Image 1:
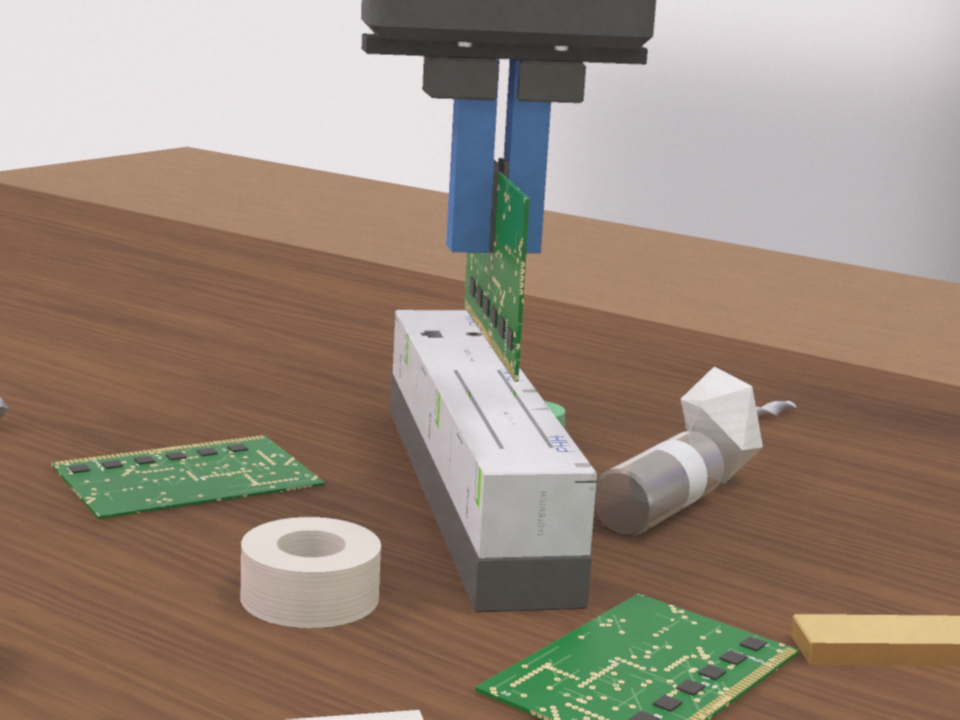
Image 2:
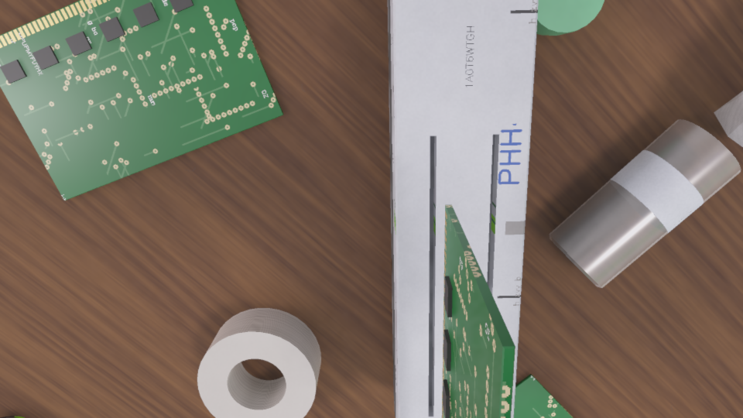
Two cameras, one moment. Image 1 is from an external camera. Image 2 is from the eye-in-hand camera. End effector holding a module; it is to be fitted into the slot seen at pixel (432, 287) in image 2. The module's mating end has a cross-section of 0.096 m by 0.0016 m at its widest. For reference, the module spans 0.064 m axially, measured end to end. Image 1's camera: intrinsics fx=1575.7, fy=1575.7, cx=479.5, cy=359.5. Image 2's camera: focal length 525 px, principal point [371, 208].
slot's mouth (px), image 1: [476, 406]
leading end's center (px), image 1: [489, 342]
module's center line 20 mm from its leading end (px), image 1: [492, 289]
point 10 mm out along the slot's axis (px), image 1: [478, 381]
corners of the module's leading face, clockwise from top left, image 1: [465, 309], [469, 309], [517, 379], [512, 379]
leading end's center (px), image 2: [445, 375]
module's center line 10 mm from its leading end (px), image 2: [449, 398]
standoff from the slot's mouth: 29.2 mm
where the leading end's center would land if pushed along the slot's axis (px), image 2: [434, 322]
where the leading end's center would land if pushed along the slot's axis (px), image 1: [484, 416]
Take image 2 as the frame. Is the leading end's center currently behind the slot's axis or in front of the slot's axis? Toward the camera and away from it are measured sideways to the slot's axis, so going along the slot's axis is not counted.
behind
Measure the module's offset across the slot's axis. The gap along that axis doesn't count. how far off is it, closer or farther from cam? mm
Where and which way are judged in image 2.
farther, 12.2 mm
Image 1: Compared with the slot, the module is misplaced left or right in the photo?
Right
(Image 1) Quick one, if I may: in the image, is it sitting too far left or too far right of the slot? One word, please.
right
